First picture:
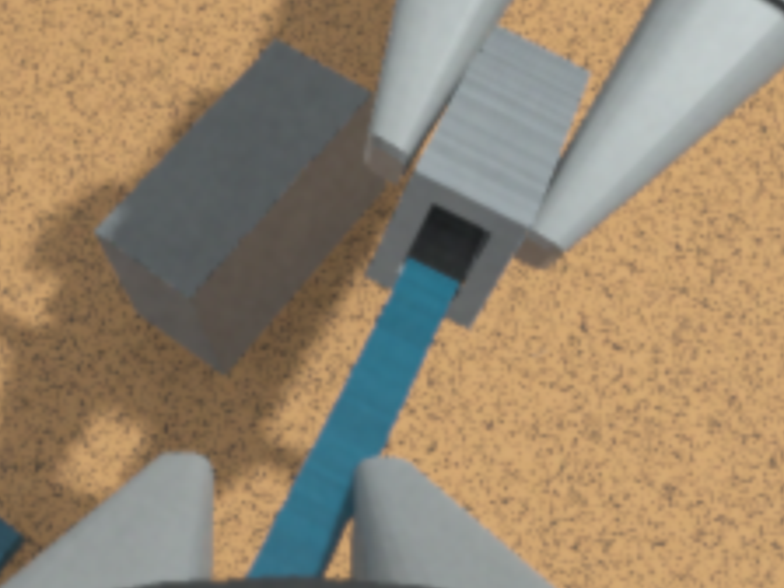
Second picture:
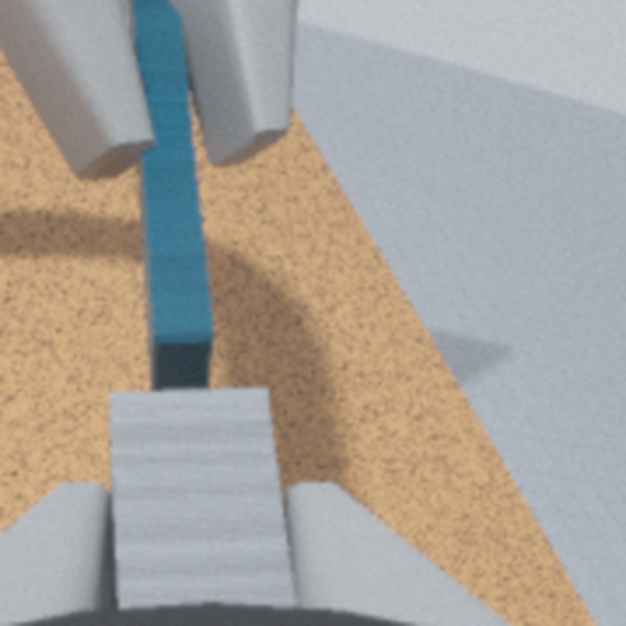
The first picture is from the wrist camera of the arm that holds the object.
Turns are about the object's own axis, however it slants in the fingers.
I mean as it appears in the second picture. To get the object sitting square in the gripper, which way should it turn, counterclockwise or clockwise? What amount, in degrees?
Clockwise, 15 deg

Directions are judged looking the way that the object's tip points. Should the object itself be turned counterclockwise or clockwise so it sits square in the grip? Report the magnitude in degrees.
Counterclockwise, 15 deg

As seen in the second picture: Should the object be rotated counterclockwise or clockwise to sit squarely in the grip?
Clockwise

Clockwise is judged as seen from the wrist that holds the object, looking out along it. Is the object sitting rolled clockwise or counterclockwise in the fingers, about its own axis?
Clockwise
